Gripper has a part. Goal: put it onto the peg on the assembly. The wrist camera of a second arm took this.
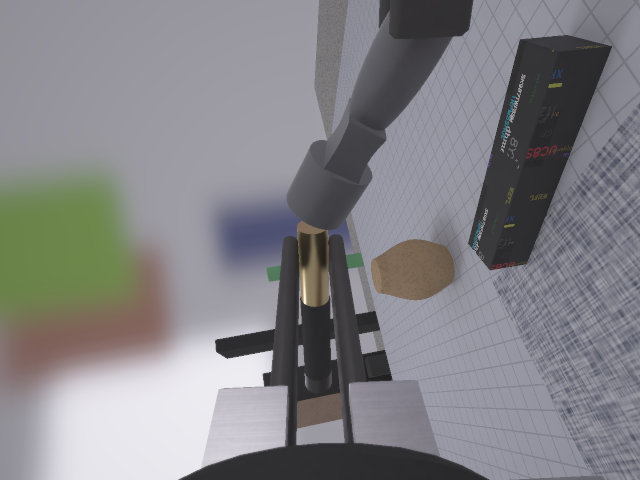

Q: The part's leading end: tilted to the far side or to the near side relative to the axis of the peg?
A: Far side

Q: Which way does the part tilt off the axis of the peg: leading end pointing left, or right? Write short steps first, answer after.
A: Leading end at (315, 207)
50 mm back along its center line: (381, 92)
If it were straight, that would be at (311, 69)
The difference has a component of 68.3 px right
At about 3.14 px/mm, that's 68.3 / 3.14 = 21.8 mm
Its back end leans asin(21.8 / 50) = 26° that way, so its leading end points left
=> Left

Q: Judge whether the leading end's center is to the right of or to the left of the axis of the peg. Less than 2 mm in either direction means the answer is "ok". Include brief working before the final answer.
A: Leading end at (315, 207), peg at (312, 226)
Gap along the axis ≈ 10.7 mm
Pushed straight on, it lands at (316, 230)
Its miss has a component of 3.7 px right
Scale that way ≈ 2.42 px/mm
Offset = 3.7 / 2.42 = 1.5 mm
=> ok

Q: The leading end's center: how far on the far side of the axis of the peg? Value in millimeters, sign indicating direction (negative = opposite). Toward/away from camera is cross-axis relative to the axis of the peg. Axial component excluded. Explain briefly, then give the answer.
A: Leading end at (315, 207), peg at (312, 226)
Gap along the axis ≈ 10.7 mm
Pushed straight on, it lands at (316, 230)
Its miss has a component of 4.8 px to the near side
Scale that way ≈ 1.21 px/mm
Offset = 4.8 / 1.21 = 4.0 mm
=> -4.0
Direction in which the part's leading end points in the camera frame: [-0.42, 0.67, 0.62]
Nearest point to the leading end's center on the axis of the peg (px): (311, 203)
